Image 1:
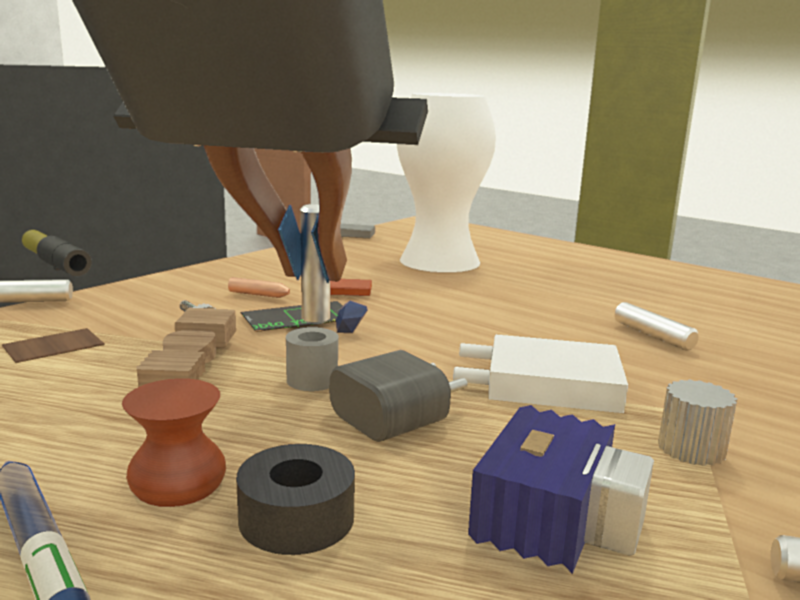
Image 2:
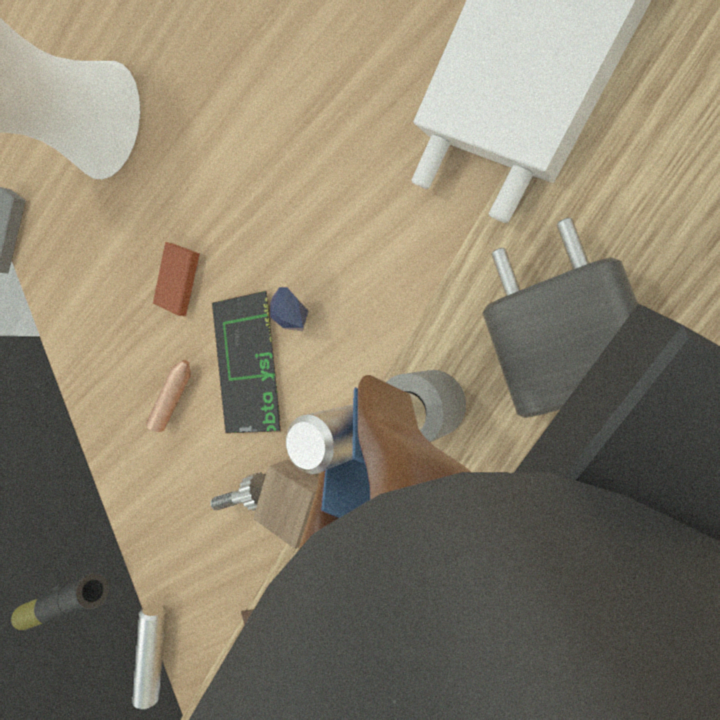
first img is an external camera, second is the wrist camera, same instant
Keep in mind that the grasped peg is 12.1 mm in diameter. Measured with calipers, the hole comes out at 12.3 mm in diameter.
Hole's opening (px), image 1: (312, 336)
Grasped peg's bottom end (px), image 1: (315, 320)
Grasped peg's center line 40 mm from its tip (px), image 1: (315, 227)
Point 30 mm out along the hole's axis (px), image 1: (311, 269)
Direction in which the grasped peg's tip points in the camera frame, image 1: [-0.03, 0.95, 0.31]
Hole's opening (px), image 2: (407, 410)
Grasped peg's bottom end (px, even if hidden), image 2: (407, 413)
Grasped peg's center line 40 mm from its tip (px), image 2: (329, 438)
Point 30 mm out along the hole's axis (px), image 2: (357, 426)
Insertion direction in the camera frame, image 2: [0.51, -0.04, 0.86]
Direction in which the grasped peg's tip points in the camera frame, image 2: [0.51, -0.04, 0.86]
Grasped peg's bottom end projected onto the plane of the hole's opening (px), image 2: (420, 409)
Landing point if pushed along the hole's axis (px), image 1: (315, 339)
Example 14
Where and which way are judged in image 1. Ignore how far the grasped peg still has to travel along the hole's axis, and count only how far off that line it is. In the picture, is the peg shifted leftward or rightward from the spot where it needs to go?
It's shifted rightward.
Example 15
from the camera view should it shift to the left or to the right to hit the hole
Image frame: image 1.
to the left
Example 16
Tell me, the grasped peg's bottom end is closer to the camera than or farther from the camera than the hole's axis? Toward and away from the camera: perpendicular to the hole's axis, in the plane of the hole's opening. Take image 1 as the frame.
Closer
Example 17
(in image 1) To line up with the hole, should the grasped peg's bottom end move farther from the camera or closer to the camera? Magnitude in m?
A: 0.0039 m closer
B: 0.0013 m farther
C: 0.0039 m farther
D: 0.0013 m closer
C
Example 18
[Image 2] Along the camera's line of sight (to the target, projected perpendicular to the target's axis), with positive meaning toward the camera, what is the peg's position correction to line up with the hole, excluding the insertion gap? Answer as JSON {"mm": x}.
{"mm": -4.2}
